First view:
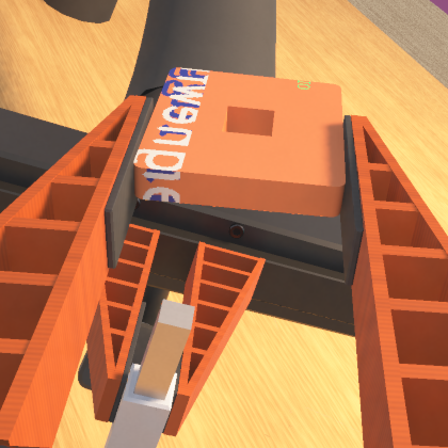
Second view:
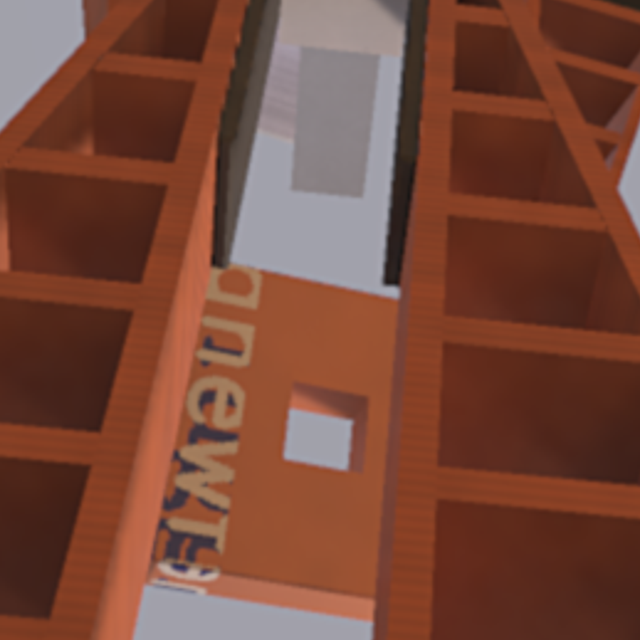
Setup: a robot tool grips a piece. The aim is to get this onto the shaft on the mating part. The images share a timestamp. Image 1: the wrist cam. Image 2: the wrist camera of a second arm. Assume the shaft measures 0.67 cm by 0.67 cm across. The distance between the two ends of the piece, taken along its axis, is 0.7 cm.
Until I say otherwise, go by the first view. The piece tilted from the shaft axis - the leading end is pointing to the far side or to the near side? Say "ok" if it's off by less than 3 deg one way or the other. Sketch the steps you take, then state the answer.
If it were straight, the piece would be seen about 62° from end-on
It's seen about 55° from end-on
Its rear end leans 62 - 55 = 7° to the near side, so its leading end points to the far side
So: Far side
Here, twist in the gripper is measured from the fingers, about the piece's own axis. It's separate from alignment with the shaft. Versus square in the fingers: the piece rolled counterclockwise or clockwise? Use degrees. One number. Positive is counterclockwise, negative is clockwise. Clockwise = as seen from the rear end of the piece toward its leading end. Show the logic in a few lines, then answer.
Across its leading end, its midline runs from (154, 141) to (338, 159)
Square in the fingers, that would run from (153, 142) to (338, 158)
So it's rolled about 1° clockwise
So: -1
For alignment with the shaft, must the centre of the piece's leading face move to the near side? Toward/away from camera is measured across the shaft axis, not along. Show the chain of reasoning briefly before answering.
Leading end at (246, 150), shaft at (176, 314)
Gap along the axis ≈ 37.8 mm
Pushed straight on, it lands at (191, 300)
Its miss has a component of 17.4 px to the far side
Scale that way ≈ 3.41 px/mm
Offset = 17.4 / 3.41 = 5.1 mm
So: Yes
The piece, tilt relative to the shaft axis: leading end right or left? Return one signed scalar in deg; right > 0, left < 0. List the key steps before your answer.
Leading end at (246, 150)
10 mm back along its center line: (250, 104)
If it were straight, that would be at (263, 104)
The difference has a component of 12.7 px left
At about 5.62 px/mm, that's 12.7 / 5.62 = 2.3 mm
Its rear end leans asin(2.3 / 10) = 13° that way, so its leading end points right
So: +13
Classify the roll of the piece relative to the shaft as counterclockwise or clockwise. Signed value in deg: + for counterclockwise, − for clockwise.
-1
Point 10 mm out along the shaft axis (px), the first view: (190, 276)
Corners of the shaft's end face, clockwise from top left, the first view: (163, 298), (194, 306), (191, 330), (157, 322)
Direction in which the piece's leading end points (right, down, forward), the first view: [-0.11, 0.84, 0.53]
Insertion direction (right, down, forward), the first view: [-0.34, 0.84, 0.42]
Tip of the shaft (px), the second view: (330, 166)
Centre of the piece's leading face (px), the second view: (327, 426)
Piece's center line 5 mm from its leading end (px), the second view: (314, 444)
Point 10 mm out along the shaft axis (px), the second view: (324, 231)
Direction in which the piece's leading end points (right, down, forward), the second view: [0.35, -0.61, -0.71]
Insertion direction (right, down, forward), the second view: [0.12, -0.73, -0.68]
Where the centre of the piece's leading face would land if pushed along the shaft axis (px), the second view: (352, 210)
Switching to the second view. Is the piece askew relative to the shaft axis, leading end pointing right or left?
Right
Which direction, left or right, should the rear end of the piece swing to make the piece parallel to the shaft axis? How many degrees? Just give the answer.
Right, 14 deg
